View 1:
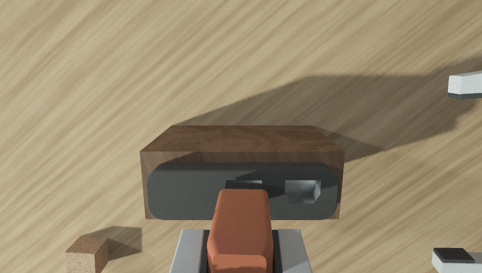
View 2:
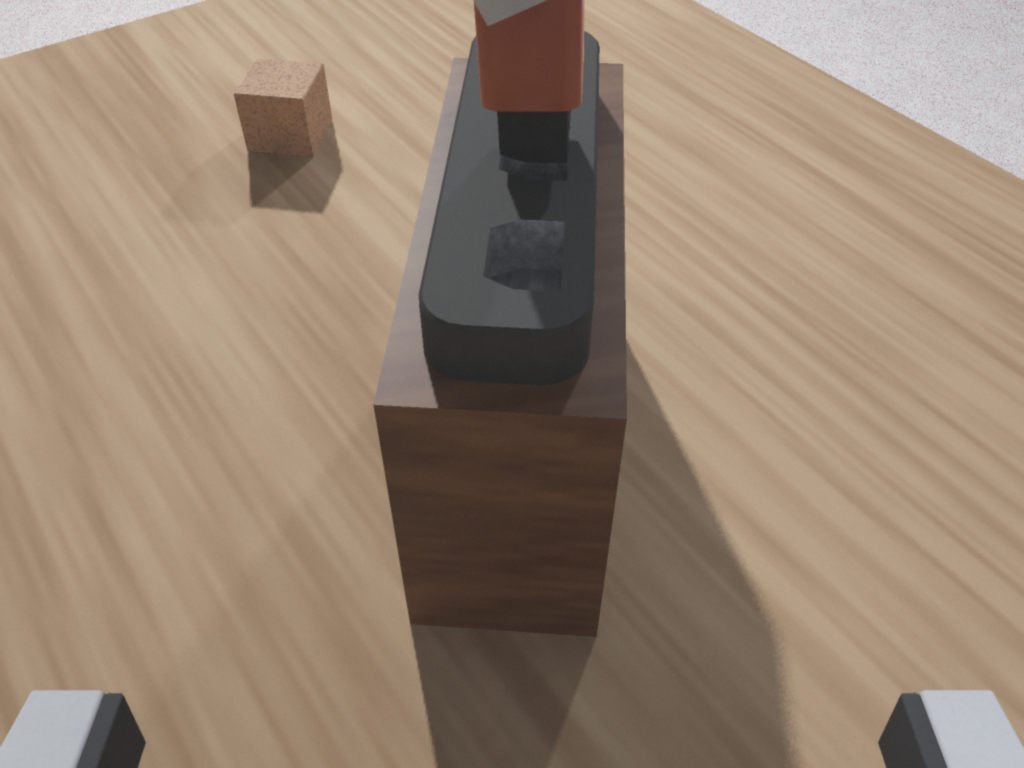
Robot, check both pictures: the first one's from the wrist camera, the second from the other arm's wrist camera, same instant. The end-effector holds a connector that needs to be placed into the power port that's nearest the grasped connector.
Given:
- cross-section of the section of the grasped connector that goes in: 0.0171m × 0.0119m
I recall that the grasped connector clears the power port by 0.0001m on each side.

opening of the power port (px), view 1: [244, 191]
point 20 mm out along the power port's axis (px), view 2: [537, 47]
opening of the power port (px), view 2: [535, 151]
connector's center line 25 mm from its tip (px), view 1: [242, 224]
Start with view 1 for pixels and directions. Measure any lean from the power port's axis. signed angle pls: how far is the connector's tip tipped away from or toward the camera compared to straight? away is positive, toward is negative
-2.7°
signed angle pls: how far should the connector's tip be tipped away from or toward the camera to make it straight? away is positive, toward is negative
+2.7°
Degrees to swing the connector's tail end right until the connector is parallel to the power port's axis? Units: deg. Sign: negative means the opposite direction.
2.3
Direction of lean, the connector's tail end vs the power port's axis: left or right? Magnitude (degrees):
2.3 degrees left
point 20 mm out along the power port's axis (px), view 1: [244, 211]
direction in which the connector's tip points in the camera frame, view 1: [0.04, -0.28, 0.96]
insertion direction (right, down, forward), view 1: [0.00, -0.23, 0.97]
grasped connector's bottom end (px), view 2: [535, 137]
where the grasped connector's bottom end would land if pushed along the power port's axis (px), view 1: [244, 191]
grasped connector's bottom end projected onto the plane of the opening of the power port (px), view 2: [535, 151]
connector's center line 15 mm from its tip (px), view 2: [533, 57]
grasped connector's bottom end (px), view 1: [244, 194]
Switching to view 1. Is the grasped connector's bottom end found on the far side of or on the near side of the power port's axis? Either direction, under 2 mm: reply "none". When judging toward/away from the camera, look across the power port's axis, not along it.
none
